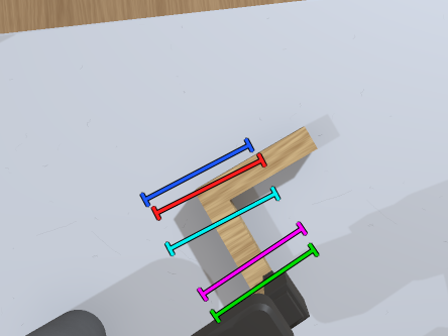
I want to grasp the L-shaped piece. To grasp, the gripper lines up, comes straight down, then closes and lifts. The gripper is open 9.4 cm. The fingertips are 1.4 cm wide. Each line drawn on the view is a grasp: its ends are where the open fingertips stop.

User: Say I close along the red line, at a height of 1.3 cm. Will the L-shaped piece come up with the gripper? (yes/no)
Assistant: no
